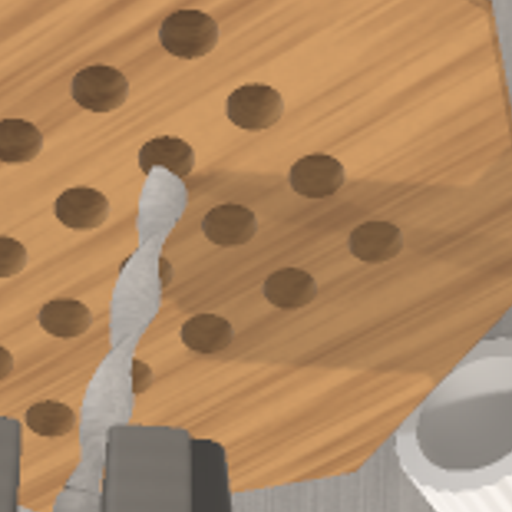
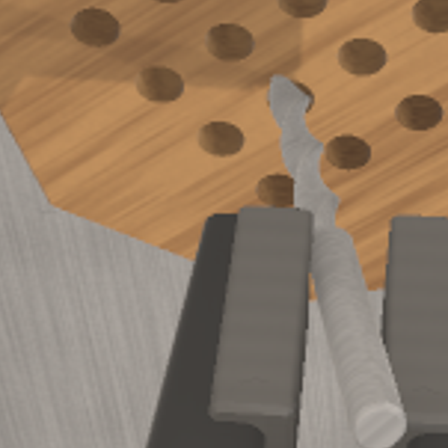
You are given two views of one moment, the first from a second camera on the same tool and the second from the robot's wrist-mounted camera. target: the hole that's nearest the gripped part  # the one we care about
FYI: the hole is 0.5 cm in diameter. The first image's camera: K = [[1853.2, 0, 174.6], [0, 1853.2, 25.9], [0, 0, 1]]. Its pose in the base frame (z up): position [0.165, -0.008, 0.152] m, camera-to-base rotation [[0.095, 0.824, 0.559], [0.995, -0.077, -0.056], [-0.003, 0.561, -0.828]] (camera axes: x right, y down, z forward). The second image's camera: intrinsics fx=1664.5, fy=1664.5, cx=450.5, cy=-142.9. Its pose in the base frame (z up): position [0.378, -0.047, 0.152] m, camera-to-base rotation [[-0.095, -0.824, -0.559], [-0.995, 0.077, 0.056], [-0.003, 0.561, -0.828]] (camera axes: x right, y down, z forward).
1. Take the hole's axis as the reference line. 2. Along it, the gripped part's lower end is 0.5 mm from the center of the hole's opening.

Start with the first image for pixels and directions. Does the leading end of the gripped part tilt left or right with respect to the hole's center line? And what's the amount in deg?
Right, 12.1°

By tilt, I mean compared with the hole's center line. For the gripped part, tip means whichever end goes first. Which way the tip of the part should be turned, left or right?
It should be turned to the left.

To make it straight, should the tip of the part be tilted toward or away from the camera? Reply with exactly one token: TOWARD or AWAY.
AWAY

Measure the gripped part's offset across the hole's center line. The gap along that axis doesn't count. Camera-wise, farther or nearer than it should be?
Farther

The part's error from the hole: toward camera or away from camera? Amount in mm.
Away from camera, 1.8 mm.

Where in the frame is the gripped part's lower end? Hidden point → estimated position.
x=169, y=178

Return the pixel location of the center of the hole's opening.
x=166, y=158

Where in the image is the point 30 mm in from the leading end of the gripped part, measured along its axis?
x=85, y=490

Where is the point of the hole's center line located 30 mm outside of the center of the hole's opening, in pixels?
x=163, y=411

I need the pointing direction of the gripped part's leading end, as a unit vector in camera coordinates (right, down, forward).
[0.21, -0.75, 0.62]

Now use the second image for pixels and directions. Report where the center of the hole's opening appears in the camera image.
x=290, y=98

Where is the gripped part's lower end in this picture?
x=286, y=88

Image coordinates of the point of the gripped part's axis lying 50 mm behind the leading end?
x=366, y=382

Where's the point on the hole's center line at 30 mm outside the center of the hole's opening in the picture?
x=261, y=333

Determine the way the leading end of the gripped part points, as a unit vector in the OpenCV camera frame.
[-0.21, -0.30, 0.93]

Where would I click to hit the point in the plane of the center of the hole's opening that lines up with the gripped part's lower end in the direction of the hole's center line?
x=286, y=85

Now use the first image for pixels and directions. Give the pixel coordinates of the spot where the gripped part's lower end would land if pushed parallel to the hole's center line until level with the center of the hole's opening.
x=169, y=175

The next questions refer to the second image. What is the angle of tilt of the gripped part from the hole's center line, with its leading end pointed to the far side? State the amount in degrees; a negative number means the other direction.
+17.7

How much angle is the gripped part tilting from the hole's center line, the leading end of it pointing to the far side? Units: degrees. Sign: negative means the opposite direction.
+17.7
